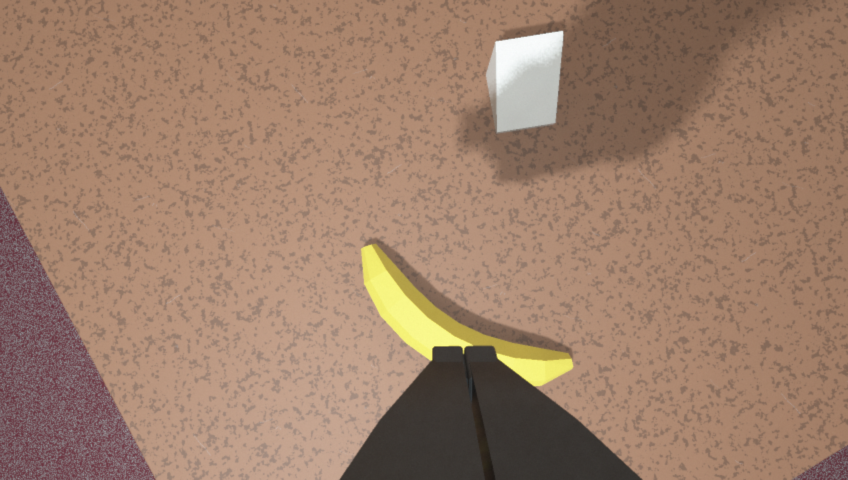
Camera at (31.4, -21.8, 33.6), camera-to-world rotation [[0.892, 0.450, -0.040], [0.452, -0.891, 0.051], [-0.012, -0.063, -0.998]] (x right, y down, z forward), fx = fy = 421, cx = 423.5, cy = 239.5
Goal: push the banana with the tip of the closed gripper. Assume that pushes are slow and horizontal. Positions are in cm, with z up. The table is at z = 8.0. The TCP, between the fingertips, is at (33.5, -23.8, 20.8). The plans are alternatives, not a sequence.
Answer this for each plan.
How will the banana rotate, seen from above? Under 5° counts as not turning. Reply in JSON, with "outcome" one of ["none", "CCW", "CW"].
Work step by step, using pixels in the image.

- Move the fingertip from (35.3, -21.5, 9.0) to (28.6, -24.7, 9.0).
Center of mass: (452, 334)
Path: (491, 291) to (363, 289)
Looking along the push, its line passes 2.5 cm right of the center of mass.
Pushing on the right turns it counterclockwise.
Answer: {"outcome": "CCW"}

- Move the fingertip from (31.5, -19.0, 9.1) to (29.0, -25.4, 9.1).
Center of mass: (452, 334)
Path: (452, 224) to (363, 302)
Looking along the push, its line passes 4.7 cm right of the center of mass.
Pushing on the right turns it counterclockwise.
Answer: {"outcome": "CCW"}
